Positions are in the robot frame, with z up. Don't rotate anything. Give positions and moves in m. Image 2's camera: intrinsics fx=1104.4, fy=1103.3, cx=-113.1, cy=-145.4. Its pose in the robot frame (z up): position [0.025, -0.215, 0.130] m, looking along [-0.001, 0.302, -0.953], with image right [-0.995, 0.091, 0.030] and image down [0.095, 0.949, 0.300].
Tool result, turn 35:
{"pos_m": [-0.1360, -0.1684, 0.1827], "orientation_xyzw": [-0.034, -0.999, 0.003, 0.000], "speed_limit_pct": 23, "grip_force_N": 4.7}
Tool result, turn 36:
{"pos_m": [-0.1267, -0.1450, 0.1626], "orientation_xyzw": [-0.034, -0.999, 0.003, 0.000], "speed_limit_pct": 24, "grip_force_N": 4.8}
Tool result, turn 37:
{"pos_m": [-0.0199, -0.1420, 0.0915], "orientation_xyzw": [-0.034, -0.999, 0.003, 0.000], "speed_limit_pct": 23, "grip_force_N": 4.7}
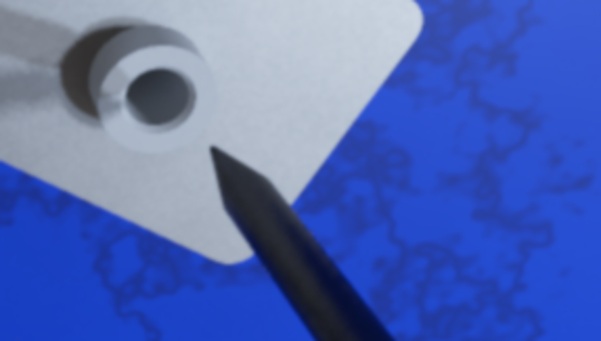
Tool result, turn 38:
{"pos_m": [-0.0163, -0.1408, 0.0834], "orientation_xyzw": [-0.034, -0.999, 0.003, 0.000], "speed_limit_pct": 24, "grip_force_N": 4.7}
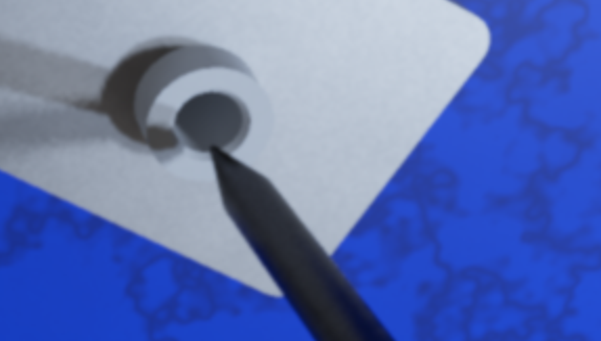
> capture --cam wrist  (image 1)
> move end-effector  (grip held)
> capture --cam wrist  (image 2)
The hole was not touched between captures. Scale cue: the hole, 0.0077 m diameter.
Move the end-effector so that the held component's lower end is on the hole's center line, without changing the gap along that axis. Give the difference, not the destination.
[-0.0002, -0.0020, 0.0000]

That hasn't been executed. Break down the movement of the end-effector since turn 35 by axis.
[0.1197, 0.0276, -0.0993]

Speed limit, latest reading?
24%
